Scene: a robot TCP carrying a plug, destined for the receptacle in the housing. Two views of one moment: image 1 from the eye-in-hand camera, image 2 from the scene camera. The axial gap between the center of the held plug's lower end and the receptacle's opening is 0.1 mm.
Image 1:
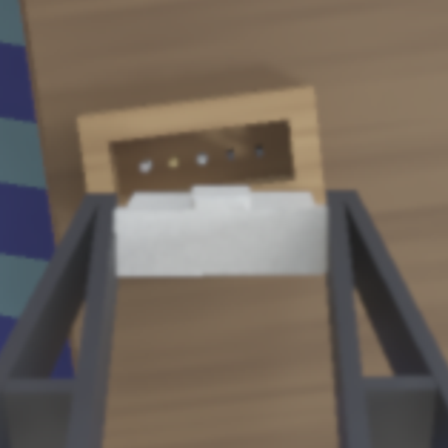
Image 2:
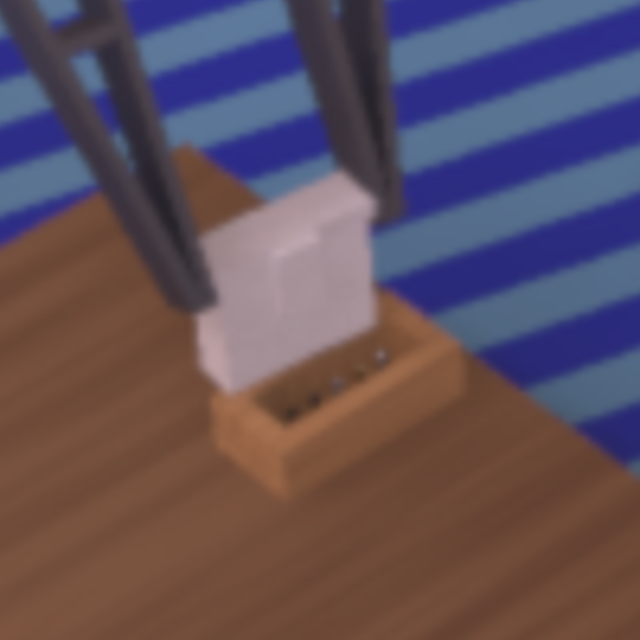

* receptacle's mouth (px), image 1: (201,161)
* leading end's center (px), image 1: (221,219)
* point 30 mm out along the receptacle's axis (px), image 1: (195,193)
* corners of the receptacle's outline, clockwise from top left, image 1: (107,141), (289,118), (295,180), (115,202)
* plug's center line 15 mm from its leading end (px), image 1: (221,240)
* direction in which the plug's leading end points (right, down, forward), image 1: [0.03, -0.28, 0.96]
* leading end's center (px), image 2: (289,347)
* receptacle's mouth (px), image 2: (336,371)
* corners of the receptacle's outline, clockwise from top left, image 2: (248,398), (386,315), (424,344), (285,428)
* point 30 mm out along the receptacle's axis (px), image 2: (315,134)
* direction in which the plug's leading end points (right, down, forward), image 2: [0.06, 0.60, 0.80]
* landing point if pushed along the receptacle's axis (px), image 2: (289,348)
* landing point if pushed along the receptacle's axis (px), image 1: (221,219)

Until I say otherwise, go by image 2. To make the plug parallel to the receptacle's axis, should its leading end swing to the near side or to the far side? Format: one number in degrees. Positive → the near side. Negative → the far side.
0.0

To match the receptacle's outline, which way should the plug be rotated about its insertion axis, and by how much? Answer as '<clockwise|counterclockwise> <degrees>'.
counterclockwise 6.2

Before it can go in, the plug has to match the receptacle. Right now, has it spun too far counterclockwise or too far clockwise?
clockwise

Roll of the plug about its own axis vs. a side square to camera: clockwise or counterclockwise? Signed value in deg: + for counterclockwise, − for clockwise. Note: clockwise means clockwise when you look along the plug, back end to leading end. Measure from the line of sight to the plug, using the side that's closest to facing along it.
28.9

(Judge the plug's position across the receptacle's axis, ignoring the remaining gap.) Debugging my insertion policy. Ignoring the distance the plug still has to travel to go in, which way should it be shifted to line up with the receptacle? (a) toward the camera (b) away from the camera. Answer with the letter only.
a

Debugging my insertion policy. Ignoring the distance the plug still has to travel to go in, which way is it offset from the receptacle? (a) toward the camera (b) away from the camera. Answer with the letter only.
b

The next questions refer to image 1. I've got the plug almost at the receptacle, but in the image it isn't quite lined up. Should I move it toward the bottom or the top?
top

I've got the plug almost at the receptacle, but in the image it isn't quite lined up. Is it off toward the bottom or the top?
bottom
